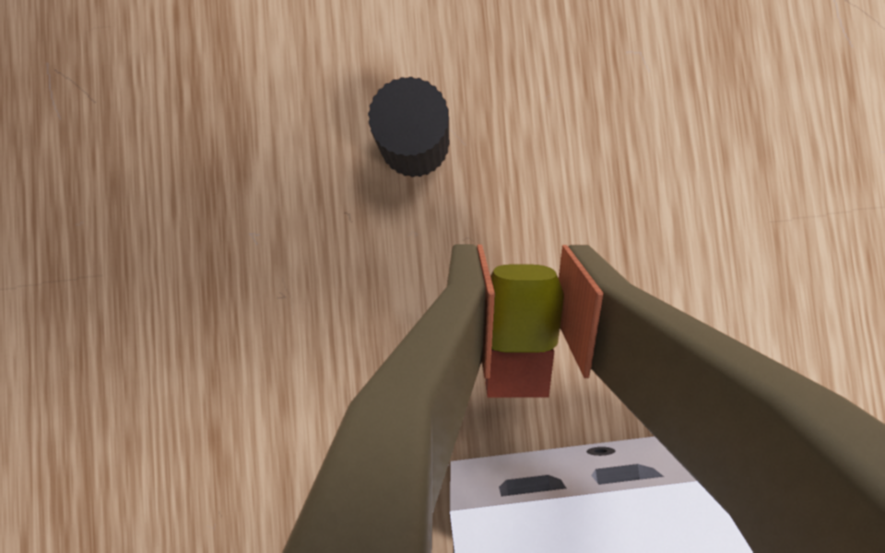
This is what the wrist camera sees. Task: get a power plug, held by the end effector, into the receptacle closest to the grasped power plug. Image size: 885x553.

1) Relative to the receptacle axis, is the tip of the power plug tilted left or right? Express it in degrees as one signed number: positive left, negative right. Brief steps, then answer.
Tip at (515, 386)
30 mm back along its center line: (522, 298)
If it were straight, that would be at (502, 289)
The difference has a component of 17.8 px right
At about 3.41 px/mm, that's 17.8 / 3.41 = 5.2 mm
Its rear end leans asin(5.2 / 30) = 10° that way, so its tip points left
Answer: 10

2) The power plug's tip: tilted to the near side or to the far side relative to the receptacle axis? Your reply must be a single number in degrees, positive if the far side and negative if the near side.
27

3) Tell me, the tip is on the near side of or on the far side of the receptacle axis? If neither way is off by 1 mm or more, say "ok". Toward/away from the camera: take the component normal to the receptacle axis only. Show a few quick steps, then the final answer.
Tip at (515, 386), receptacle at (530, 484)
Gap along the axis ≈ 28.4 mm
Pushed straight in, it lands at (527, 480)
Its miss has a component of 4.4 px to the far side
Scale that way ≈ 1.31 px/mm
Offset = 4.4 / 1.31 = 3.4 mm
Answer: far side

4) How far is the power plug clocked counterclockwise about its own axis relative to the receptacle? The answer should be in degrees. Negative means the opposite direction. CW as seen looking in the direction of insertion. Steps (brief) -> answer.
Across its tip, its midline runs from (485, 386) to (544, 386)
Matched to the receptacle, that would run from (485, 386) to (544, 386)
So it's rolled about 0°
Answer: 0

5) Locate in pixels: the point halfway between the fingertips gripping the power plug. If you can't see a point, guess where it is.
(519, 281)

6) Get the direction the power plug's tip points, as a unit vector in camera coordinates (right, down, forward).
[-0.01, 0.91, 0.41]
